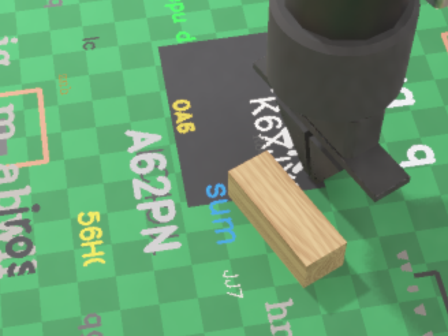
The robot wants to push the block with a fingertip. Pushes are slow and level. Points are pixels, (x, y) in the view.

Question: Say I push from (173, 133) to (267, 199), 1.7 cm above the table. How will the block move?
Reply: It slides along with almost no turn.
